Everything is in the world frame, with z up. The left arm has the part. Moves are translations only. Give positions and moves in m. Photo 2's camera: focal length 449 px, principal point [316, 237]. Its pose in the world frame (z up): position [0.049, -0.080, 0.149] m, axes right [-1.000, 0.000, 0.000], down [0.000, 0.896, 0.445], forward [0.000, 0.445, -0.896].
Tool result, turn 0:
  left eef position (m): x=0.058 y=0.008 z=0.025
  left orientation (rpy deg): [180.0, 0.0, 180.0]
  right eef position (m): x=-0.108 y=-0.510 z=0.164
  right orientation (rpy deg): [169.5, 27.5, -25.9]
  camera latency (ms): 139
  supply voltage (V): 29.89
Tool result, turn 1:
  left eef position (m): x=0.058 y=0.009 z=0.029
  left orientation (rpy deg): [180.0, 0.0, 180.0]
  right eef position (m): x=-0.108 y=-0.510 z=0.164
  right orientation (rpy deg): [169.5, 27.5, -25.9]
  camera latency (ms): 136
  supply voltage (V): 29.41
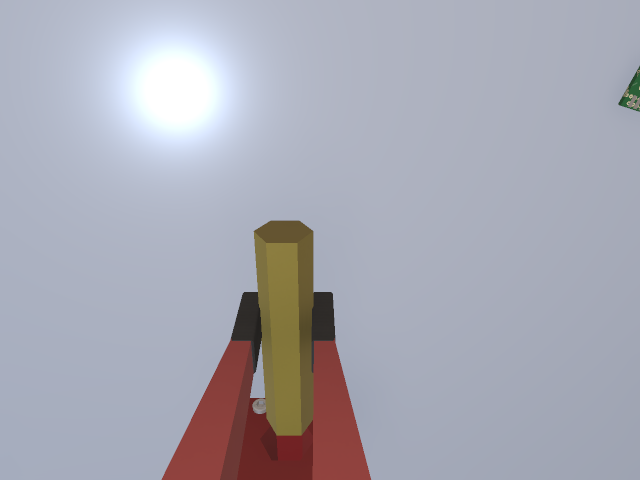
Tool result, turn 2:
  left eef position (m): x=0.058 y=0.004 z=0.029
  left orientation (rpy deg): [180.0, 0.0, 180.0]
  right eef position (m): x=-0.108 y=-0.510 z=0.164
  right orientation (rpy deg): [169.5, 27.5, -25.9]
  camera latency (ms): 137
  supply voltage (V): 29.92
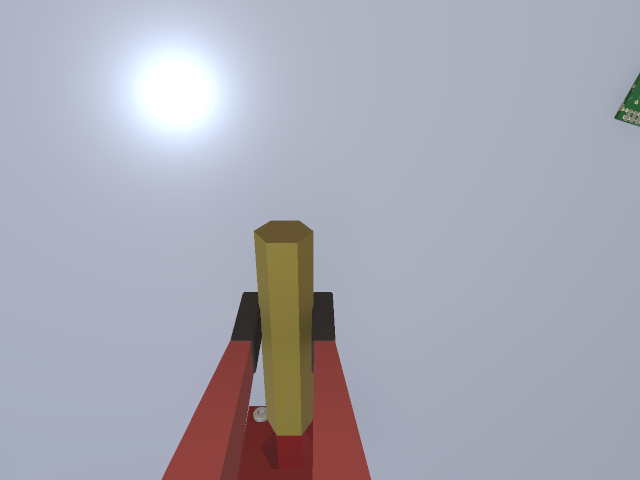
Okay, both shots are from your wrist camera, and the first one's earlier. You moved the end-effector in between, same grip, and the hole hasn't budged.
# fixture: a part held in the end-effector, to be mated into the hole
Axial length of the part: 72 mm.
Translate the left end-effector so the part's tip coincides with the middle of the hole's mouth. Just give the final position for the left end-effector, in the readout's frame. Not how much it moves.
x=0.059 y=0.014 z=0.032
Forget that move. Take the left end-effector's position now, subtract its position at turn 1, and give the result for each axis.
x=0.000 y=-0.005 z=0.000
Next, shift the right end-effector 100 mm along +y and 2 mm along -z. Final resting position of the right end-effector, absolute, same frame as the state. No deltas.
x=-0.108 y=-0.410 z=0.162
